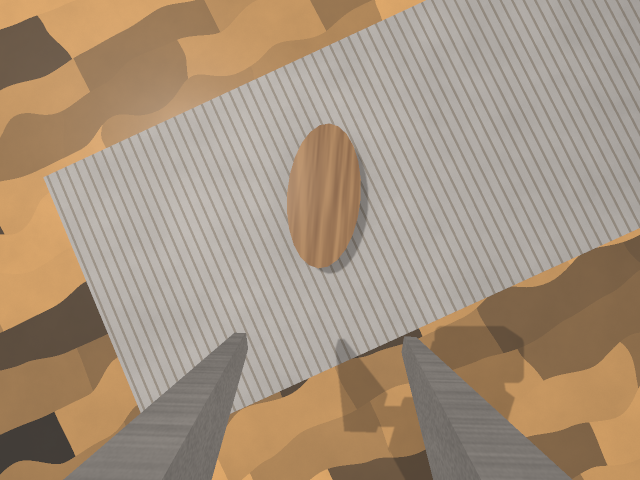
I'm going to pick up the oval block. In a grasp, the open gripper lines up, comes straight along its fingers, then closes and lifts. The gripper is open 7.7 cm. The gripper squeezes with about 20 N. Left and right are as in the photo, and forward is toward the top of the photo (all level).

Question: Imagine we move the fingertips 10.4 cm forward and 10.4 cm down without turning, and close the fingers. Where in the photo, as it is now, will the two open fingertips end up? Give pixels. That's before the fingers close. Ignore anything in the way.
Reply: [282, 185] and [366, 186]

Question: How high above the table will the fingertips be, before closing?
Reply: 0.9 cm

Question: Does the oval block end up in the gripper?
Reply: Yes

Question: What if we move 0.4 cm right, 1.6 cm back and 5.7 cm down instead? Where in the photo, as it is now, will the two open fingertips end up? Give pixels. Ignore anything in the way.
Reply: [277, 334] and [385, 337]

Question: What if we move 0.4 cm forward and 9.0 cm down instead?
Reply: [279, 297] and [370, 299]

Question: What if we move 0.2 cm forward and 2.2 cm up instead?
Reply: [230, 353] and [419, 358]

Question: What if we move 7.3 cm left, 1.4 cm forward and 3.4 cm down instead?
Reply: [150, 298] and [270, 300]

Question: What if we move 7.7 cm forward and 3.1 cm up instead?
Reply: [224, 166] and [424, 168]

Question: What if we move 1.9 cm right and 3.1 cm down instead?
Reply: [292, 322] and [418, 325]

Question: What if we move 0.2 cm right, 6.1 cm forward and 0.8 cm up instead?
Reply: [246, 215] and [410, 217]

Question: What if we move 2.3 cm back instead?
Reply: [246, 386] and [403, 391]
